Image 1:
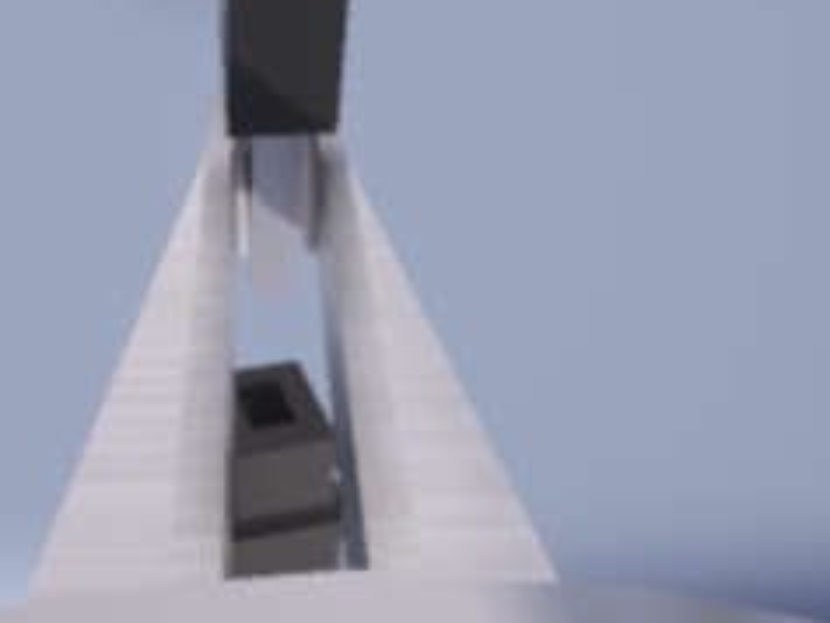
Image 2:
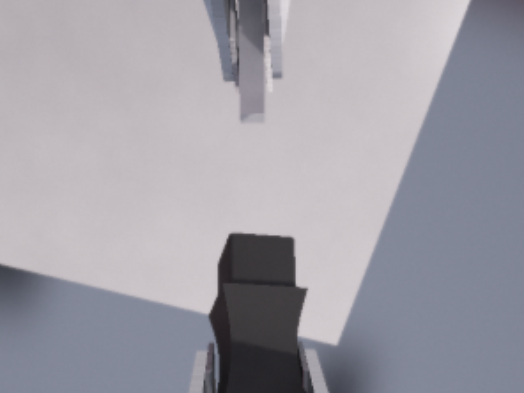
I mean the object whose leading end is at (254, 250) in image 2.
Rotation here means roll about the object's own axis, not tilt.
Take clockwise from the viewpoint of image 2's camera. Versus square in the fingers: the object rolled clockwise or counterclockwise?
Clockwise
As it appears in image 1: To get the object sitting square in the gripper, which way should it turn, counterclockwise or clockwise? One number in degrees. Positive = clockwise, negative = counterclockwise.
11
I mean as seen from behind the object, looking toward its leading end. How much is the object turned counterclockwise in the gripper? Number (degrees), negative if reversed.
-11
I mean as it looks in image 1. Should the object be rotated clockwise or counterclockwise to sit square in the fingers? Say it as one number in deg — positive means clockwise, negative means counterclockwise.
11
